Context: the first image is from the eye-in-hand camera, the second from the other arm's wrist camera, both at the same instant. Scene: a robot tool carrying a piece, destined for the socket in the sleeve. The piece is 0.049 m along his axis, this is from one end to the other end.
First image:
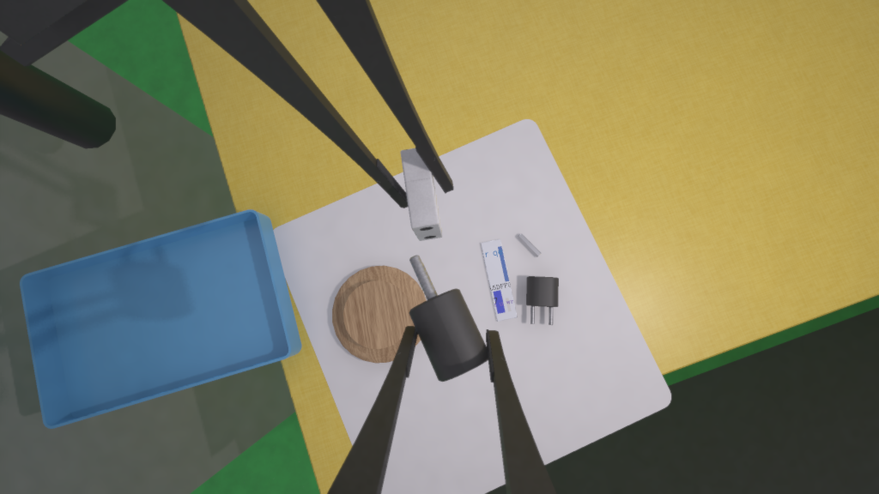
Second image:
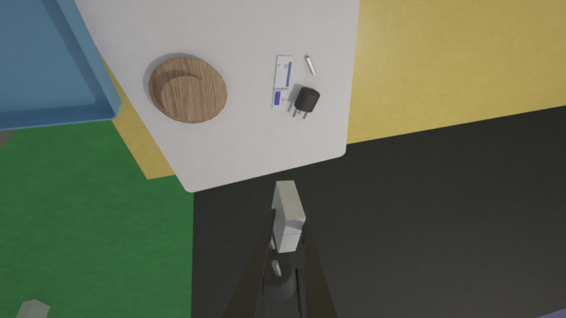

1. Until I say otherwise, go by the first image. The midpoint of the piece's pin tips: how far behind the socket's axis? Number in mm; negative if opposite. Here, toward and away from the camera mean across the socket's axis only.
-5

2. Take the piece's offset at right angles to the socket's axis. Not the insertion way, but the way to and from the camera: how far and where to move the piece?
5 mm farther from the camera

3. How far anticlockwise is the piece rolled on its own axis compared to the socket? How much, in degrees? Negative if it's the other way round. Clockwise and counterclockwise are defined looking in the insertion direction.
-1

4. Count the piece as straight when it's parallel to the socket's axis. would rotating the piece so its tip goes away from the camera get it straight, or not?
no

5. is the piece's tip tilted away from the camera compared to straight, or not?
yes

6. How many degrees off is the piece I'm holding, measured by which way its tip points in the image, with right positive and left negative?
-16°

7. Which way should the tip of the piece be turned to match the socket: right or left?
Right

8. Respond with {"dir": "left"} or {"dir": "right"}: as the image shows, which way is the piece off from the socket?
{"dir": "left"}

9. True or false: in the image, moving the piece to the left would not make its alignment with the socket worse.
False
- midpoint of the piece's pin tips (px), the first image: (416, 260)
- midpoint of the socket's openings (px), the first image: (428, 233)
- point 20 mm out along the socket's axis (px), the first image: (434, 277)
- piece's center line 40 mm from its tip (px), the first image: (455, 347)
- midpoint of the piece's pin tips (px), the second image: (271, 250)
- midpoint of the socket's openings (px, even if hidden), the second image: (282, 231)
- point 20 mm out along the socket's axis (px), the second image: (278, 247)
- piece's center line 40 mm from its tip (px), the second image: (280, 275)
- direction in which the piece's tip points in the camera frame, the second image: [-0.13, -0.74, -0.66]
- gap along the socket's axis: 12 mm
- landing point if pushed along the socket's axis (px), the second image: (274, 240)
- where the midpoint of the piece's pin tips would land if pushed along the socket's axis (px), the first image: (412, 233)
